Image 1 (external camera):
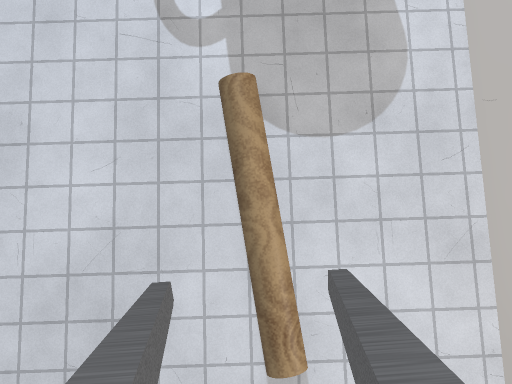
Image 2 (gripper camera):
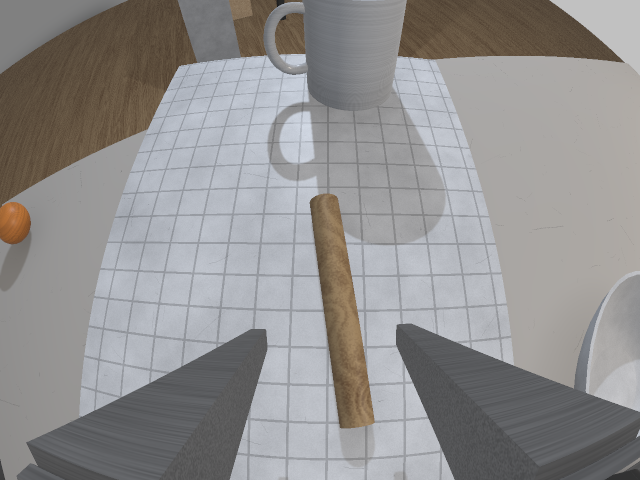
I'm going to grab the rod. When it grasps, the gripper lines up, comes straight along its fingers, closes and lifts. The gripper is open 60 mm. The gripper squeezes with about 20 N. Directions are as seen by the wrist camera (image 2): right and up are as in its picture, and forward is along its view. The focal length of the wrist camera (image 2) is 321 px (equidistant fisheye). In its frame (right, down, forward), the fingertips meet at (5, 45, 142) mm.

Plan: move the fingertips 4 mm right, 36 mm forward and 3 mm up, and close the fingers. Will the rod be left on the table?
Yes

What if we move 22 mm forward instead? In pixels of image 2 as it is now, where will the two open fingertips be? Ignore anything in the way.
(273, 326) and (386, 322)

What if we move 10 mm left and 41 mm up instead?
(243, 249) and (376, 245)

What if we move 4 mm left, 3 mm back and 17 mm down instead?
(259, 374) and (387, 370)

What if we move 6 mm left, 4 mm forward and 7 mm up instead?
(255, 320) and (382, 317)

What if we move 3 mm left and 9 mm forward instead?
(264, 333) and (386, 329)

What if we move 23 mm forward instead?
(273, 325) and (386, 321)
